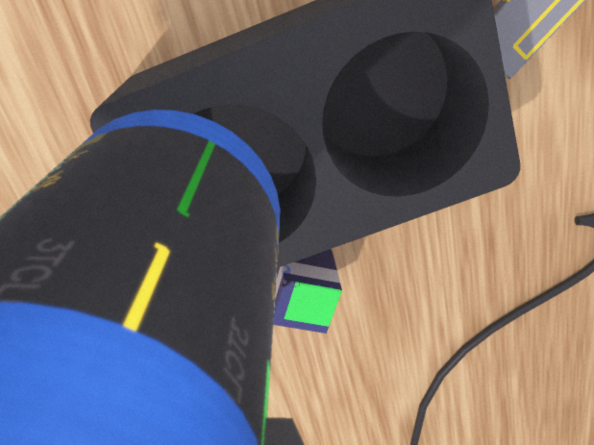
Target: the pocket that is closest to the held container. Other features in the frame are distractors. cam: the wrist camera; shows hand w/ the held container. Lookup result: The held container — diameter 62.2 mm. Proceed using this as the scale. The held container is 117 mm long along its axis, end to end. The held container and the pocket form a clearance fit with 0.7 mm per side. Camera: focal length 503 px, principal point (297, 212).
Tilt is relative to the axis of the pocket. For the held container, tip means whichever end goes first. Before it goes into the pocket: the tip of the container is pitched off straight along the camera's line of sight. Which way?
Toward the lens
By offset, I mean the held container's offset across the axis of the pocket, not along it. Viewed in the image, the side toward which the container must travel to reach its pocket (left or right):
Right
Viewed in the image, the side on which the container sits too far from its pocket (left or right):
Left
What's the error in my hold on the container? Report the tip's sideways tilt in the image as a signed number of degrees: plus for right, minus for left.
4°
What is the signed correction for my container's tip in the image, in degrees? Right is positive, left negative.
-4°
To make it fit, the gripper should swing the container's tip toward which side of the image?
Left
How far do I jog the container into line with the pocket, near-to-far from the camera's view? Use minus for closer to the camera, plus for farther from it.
+8 mm
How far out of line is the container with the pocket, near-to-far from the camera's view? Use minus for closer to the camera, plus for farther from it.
-8 mm
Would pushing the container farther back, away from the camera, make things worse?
No
